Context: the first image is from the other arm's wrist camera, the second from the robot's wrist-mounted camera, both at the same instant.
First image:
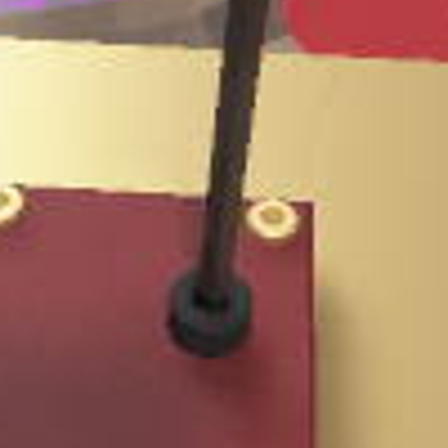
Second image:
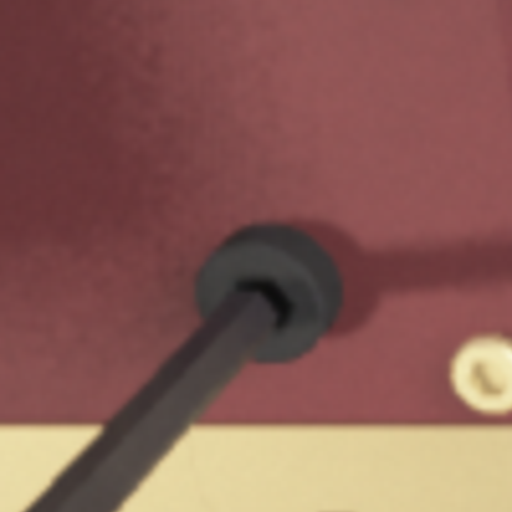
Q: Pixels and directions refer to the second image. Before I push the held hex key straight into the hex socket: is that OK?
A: Yes. It's lined up and straight, so guide it straight in.
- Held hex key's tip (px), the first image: (212, 288)
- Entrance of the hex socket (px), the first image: (211, 297)
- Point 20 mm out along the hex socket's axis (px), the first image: (225, 183)
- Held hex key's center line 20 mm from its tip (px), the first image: (227, 173)
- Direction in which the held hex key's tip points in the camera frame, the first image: [0.01, 0.57, 0.82]
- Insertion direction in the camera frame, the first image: [0.01, 0.57, 0.82]
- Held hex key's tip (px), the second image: (251, 314)
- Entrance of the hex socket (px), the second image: (258, 306)
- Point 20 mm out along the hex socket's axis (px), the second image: (166, 407)
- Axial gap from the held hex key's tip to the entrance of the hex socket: 0.0017 m
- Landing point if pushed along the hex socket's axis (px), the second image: (258, 306)
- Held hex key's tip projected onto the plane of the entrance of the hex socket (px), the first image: (211, 297)
